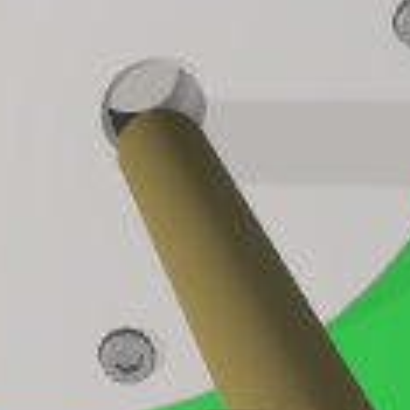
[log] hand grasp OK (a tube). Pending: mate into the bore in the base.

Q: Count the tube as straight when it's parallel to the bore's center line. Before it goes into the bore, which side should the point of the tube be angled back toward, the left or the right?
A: It should be angled back toward the left.
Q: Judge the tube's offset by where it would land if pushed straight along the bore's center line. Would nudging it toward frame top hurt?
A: No
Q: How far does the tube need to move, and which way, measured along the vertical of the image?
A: 3.1 mm toward the top
